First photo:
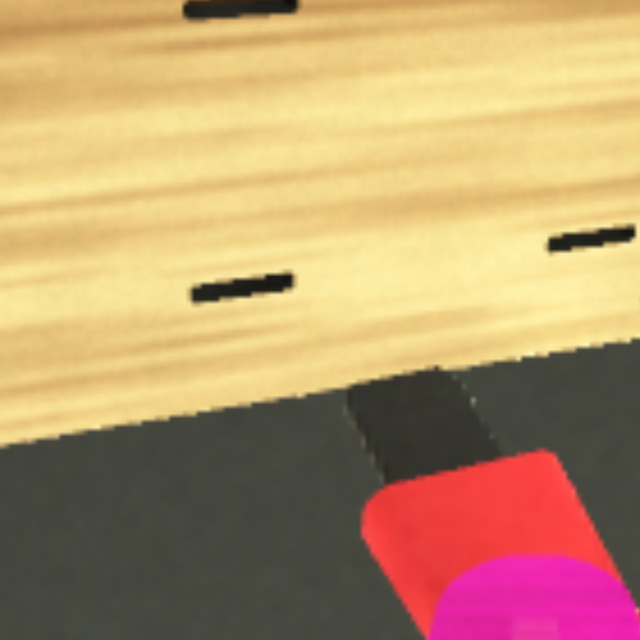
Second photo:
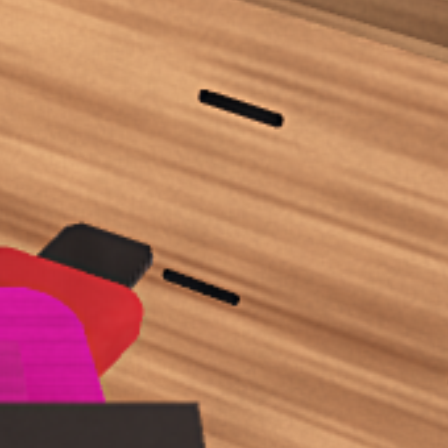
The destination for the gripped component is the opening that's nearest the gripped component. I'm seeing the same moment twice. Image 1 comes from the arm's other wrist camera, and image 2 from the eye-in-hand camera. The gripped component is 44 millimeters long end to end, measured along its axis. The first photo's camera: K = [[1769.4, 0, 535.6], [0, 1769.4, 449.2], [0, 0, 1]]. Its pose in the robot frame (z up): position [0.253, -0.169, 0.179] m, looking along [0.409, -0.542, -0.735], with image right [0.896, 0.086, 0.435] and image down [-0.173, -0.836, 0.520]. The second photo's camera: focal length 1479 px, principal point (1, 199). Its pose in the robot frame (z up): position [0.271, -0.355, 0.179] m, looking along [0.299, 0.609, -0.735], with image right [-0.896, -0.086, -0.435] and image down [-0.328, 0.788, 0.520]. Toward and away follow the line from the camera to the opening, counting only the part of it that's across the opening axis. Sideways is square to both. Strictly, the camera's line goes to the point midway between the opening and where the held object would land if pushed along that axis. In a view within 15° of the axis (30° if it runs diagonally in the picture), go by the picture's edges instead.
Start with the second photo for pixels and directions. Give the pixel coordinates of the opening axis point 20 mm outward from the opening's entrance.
(185, 191)
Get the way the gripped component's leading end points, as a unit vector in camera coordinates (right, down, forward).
[0.42, -0.36, 0.83]
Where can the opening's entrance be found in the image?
(240, 108)
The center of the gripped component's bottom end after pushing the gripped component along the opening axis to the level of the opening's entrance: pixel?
(196, 121)
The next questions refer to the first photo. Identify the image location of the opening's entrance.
(243, 287)
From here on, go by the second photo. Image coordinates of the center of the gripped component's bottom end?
(113, 239)
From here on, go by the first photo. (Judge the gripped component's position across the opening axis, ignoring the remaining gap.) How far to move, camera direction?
0.6 mm away from the camera.
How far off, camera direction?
0.6 mm too close to the camera.
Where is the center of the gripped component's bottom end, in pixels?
(394, 381)
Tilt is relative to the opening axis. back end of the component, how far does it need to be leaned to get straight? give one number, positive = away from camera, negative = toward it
-9°
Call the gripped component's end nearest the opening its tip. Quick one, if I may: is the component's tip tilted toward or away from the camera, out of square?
Toward
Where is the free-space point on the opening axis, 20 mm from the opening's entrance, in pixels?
(310, 384)
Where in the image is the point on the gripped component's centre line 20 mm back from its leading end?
(483, 536)
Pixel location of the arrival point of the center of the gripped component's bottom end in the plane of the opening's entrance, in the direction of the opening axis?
(291, 247)
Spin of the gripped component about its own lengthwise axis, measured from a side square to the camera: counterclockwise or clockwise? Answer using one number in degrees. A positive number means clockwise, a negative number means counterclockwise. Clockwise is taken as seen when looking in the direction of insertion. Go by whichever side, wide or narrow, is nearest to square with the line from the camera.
26
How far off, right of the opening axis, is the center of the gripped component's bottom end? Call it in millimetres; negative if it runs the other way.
6.4
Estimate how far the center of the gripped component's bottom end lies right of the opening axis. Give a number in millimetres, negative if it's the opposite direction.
6.4
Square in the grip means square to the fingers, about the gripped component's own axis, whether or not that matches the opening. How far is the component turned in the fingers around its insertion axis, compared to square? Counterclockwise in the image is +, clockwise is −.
-3°
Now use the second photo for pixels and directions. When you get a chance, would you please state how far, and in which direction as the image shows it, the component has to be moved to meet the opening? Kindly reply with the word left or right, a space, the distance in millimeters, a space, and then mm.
right 3.6 mm
